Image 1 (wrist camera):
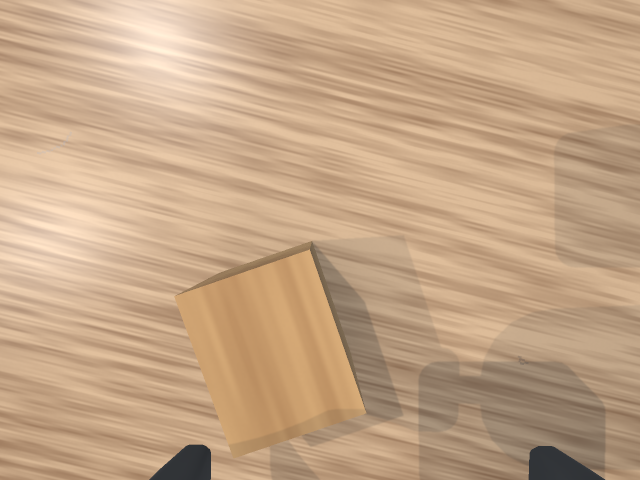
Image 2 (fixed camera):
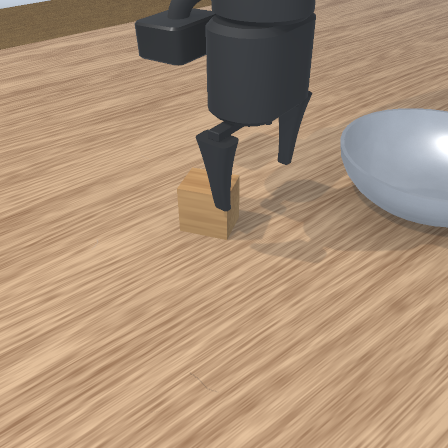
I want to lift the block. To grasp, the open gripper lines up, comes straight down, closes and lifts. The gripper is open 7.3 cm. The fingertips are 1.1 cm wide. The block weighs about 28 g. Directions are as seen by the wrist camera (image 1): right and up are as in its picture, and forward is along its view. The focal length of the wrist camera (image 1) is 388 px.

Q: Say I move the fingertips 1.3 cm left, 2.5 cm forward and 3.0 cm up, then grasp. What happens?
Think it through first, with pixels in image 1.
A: Open fingertips: [191, 311] and [440, 313]
Their height above the table: 1.0 cm
Way in: clear.
The fingers overlap it by 2.9 cm from their tips.
Width at the pads: 3.3 cm
Once gripped, the pads press on it about 10° from head-on.
Weight: about 28 g
Center of mass: [279, 330], 0.3 cm horizontally from the middle of where it's gripped
The pads can hold that.
Answer: It's held firmly, and lifts cleanly.

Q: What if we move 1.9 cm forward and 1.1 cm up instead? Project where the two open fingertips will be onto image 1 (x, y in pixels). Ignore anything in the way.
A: [230, 385] and [491, 386]
